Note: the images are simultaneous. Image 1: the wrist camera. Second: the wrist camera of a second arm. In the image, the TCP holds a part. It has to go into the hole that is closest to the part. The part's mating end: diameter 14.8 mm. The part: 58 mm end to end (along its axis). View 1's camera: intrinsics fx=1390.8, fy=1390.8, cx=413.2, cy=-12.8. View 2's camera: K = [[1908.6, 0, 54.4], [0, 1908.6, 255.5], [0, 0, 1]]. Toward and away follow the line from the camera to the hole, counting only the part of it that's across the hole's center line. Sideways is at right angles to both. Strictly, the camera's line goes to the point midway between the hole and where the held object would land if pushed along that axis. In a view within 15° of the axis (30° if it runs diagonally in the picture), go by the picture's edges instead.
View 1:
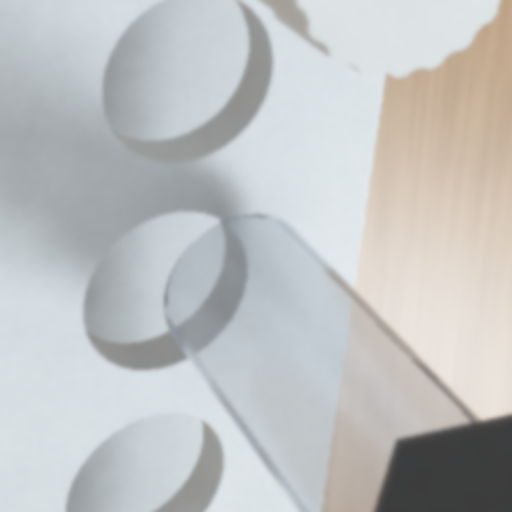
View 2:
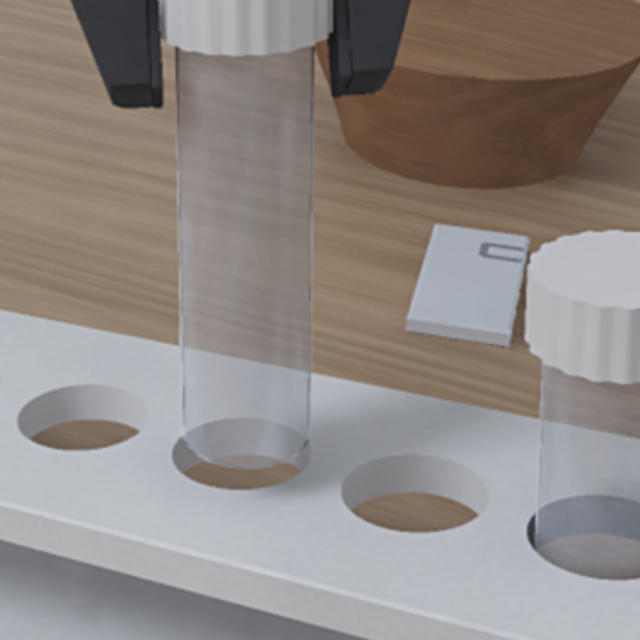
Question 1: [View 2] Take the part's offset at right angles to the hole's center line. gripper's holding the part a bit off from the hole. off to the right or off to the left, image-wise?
to the right

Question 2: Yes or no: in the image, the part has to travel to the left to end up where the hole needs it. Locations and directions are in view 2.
Yes

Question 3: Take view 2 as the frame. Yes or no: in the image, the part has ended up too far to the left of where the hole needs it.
No

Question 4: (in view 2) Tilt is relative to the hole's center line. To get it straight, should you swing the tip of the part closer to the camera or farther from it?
farther

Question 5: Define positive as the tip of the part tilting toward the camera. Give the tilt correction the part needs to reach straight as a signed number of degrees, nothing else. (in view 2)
-1.8

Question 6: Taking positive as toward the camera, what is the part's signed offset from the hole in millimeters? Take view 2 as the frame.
+5 mm

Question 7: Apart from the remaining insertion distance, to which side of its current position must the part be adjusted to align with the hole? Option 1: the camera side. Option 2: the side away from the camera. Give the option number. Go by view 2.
2

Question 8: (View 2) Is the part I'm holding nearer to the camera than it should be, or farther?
It's nearer than it should be.
